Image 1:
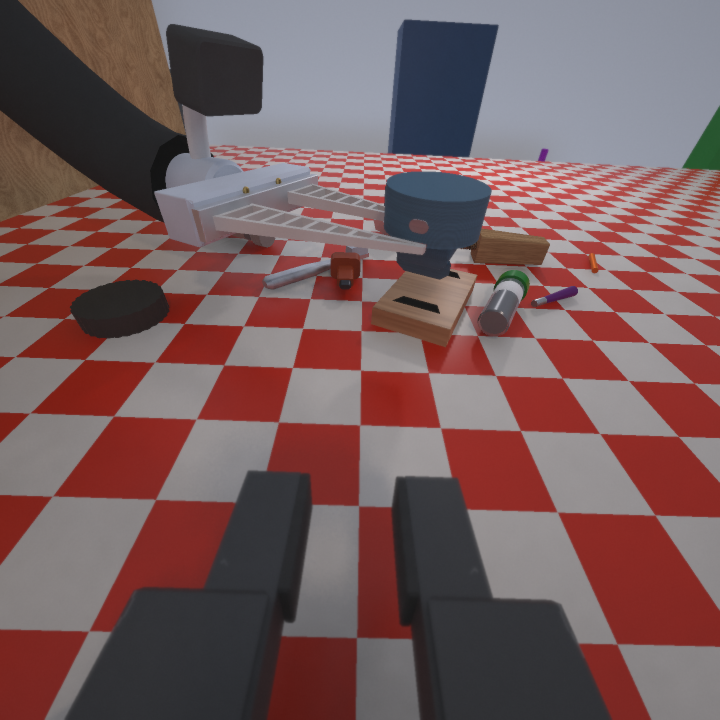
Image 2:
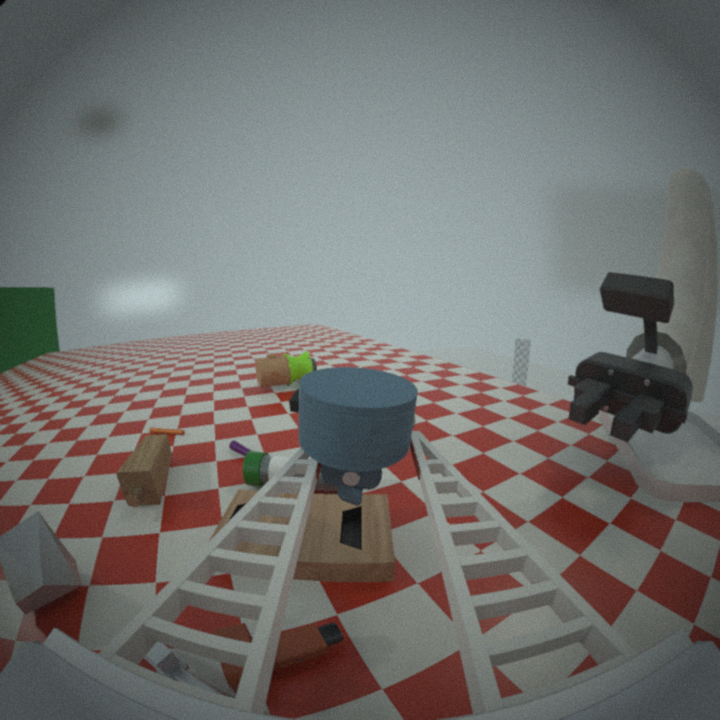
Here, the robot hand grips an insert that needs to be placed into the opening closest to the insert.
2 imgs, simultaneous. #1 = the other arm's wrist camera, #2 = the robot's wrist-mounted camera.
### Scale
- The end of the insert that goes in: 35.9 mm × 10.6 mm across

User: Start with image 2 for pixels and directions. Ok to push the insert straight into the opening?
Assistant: No. Swing the insert's top 5 degrees to the left, pivoting on its tip. Then guide it straight in.
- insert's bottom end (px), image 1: (423, 272)
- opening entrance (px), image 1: (417, 303)
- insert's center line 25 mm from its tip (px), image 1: (429, 236)
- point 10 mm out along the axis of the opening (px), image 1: (420, 291)
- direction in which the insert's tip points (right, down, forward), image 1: [-0.01, 0.70, 0.71]
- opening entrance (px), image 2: (351, 526)
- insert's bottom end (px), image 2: (350, 490)
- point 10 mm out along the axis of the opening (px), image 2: (350, 511)
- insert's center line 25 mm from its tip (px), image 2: (353, 444)
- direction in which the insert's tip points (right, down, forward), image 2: [-0.09, 0.97, 0.23]
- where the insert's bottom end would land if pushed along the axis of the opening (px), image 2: (351, 526)
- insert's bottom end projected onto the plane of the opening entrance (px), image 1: (417, 303)
